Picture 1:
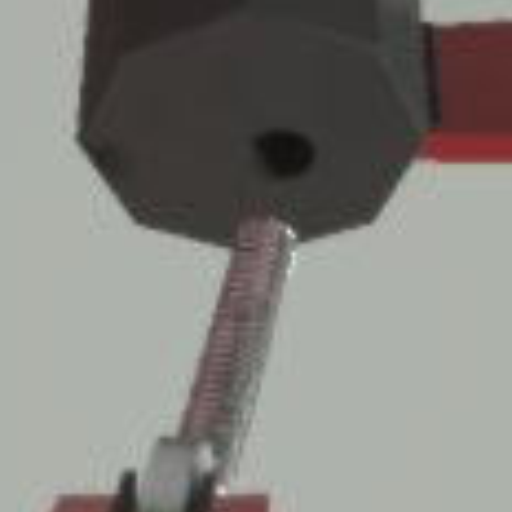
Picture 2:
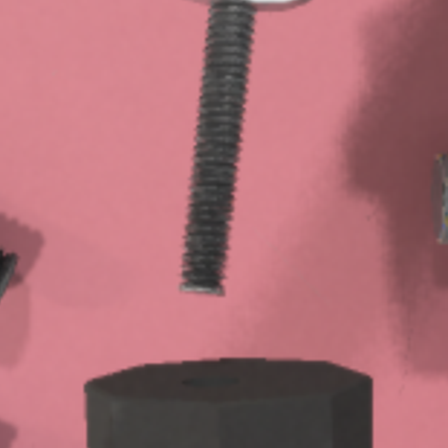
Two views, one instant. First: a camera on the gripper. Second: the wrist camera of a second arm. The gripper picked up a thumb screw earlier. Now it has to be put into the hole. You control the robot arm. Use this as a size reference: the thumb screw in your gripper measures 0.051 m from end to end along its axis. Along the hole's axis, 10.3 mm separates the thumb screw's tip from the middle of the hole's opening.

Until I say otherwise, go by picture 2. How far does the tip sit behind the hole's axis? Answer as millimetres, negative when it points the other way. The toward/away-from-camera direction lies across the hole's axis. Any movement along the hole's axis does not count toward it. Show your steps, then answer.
Picture 2: tip at (200, 293), hole at (211, 381)
Picture 1: tip at (267, 238), hole at (280, 155)
Let g be the gap along the axis, d the offset away from picture 2's camera, and s the offset to the right in picture 2
s ≈ -0.9 mm
In picture 2 it looks 10.4 mm out along the axis: 0.99 g + 0.16 d = 10.4
In picture 1 it looks -1.2 mm across the axis (right is positive): -1.0 d - 0.1 s = -1.2
Solving: g = 10.3 mm, d = 1.3 mm
Answer: 1.3

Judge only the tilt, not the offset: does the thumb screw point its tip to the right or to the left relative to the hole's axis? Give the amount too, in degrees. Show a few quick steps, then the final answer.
Tip at (200, 293)
30 mm back along its center line: (229, 38)
If it were straight, that would be at (191, 29)
The difference has a component of 38.2 px to the right
At about 8.63 px/mm, that's 38.2 / 8.63 = 4.4 mm
Its rear end leans asin(4.4 / 30) = 8° that way, so its tip points to the left
Answer: left, 8°

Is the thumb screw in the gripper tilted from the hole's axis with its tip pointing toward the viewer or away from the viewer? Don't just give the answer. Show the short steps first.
If it were straight, the thumb screw would be seen about 84° from end-on
It's seen about 94° from end-on
Its rear end leans 94 - 84 = 10° away from the viewer, so its tip points toward the viewer
Answer: toward
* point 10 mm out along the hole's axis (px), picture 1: (279, 229)
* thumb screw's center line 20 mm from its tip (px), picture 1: (227, 381)
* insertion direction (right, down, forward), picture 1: [0.01, -0.78, 0.63]
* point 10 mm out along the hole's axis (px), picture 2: (208, 297)
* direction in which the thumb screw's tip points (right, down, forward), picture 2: [-0.12, 0.99, 0.03]
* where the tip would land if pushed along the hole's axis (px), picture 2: (203, 380)
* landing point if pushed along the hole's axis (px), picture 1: (268, 161)
